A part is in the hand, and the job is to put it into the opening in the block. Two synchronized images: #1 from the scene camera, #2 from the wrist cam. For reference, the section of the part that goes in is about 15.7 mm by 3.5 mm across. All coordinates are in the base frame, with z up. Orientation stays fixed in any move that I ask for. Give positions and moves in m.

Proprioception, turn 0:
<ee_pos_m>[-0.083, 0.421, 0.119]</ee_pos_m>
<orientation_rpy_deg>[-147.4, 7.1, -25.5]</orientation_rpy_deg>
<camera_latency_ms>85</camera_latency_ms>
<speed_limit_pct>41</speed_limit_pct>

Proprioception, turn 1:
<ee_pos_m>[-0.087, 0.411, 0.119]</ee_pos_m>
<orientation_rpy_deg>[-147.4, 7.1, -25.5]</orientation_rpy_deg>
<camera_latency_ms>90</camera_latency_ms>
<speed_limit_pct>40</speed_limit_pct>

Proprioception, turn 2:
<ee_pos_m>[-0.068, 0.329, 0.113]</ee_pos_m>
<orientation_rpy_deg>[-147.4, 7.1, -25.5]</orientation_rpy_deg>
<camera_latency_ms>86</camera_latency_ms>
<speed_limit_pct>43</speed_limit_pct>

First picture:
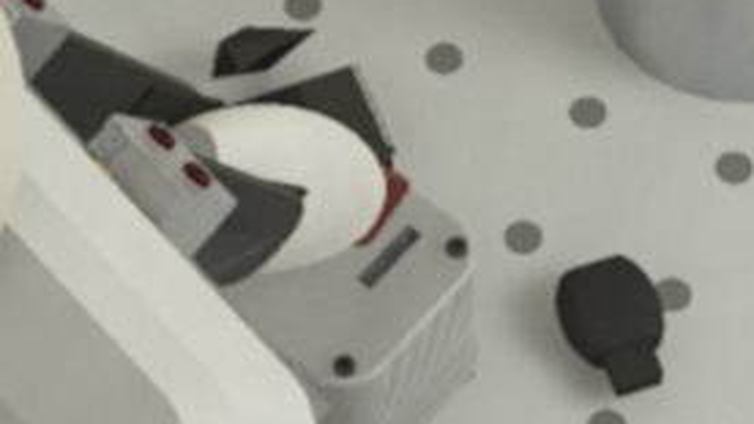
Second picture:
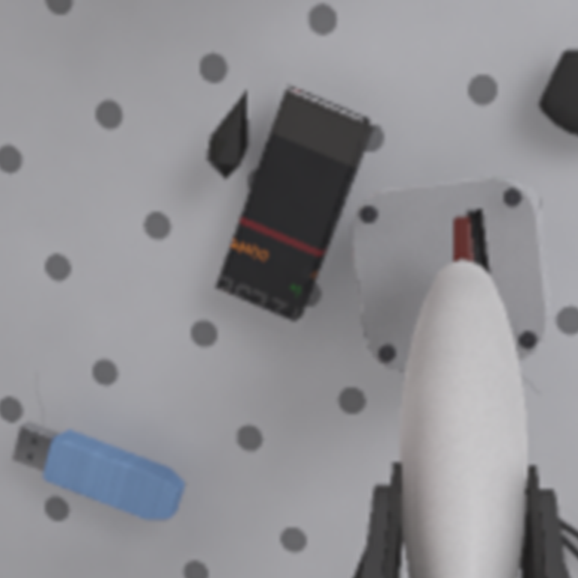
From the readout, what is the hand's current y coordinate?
0.329 m
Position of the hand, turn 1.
[-0.087, 0.411, 0.119]
